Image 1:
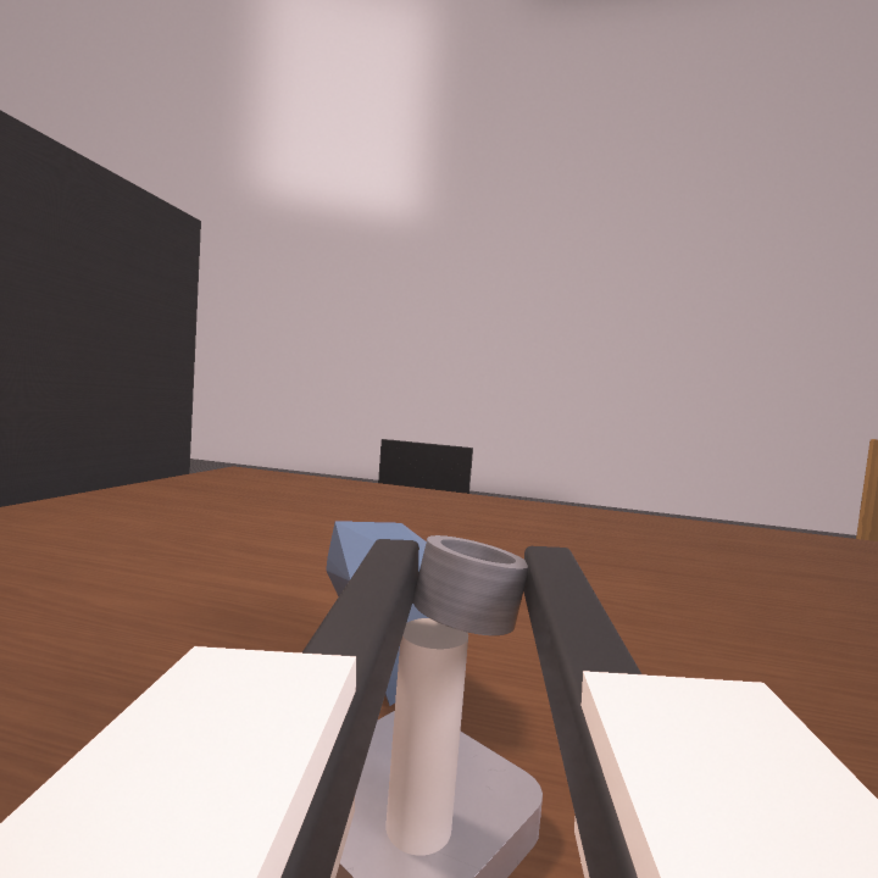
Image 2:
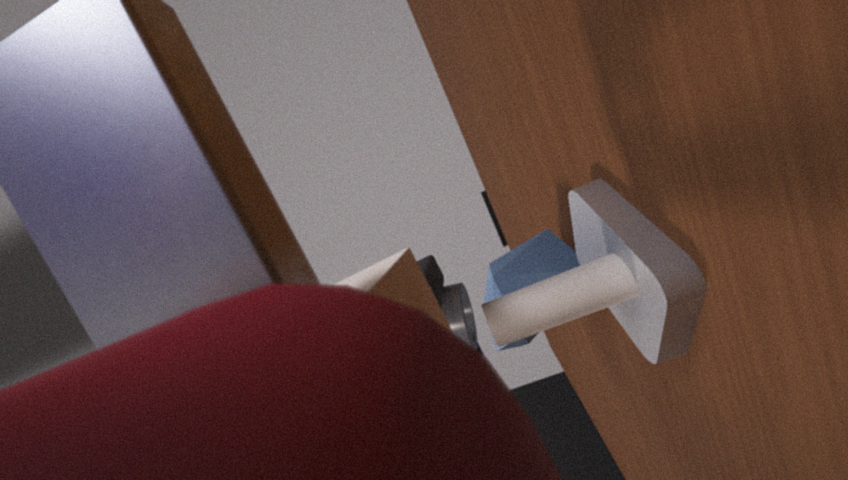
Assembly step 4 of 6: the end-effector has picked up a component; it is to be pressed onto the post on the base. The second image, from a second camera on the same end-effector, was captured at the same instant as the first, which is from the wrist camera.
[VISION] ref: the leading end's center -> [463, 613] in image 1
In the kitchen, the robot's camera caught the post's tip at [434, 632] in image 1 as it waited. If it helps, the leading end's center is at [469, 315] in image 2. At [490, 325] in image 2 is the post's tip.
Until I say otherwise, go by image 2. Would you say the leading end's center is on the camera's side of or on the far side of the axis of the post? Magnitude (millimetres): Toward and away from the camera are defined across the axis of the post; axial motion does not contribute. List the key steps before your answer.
Image 2: leading end at [469, 315], post at [490, 325]
Image 1: leading end at [463, 613], post at [434, 632]
Let g be the gap along the axis, d the offset away from image 2's camera, and s the offset downward in image 2
s ≈ -6.1 mm
In image 2 it looks 6.0 mm out along the axis: 1.0 g - 0.07 d = 6.0
In image 1 it looks 5.0 mm out along the axis: 0.91 g + 0.4 d - 0.13 s = 5.0
Solving: g = 5.8 mm, d = -2.7 mm
Answer: Camera's side, 2.7 mm

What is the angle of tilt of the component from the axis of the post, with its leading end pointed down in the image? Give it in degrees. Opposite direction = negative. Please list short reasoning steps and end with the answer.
Leading end at [469, 315]
10 mm back along its center line: [444, 320]
If it were straight, that would be at [445, 324]
The difference has a component of 4.6 px up in the image
At about 2.66 px/mm, that's 4.6 / 2.66 = 1.7 mm
Its rear end leans asin(1.7 / 10) = 10° that way, so its leading end points down in the image
Answer: 10

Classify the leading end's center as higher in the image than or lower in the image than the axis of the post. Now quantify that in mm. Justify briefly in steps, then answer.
Leading end at [469, 315], post at [490, 325]
Gap along the axis ≈ 5.8 mm
Pushed straight on, it lands at [483, 310]
Its miss has a component of 16.5 px up in the image
Scale that way ≈ 2.73 px/mm
Offset = 16.5 / 2.73 = 6.0 mm
Answer: Higher, 6.0 mm

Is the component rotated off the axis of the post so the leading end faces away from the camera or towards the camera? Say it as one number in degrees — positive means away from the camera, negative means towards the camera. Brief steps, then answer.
Leading end at [469, 315]
10 mm back along its center line: [444, 320]
If it were straight, that would be at [445, 324]
The difference has a component of 0.2 px away from the camera
At about 0.49 px/mm, that's 0.2 / 0.49 = 0.4 mm
Its rear end leans asin(0.4 / 10) = 2° that way, so its leading end points towards the camera
Answer: -2

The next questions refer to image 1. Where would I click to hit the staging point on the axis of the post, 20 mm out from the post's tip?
[441, 554]

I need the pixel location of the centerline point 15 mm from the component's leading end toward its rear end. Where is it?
[477, 554]

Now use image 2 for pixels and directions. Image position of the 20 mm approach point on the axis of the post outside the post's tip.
[442, 343]

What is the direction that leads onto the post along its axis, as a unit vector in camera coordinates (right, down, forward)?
[0.91, -0.39, -0.14]

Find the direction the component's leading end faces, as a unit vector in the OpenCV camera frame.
[0.94, -0.24, -0.22]

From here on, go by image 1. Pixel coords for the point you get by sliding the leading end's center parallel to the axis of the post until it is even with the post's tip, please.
[461, 635]
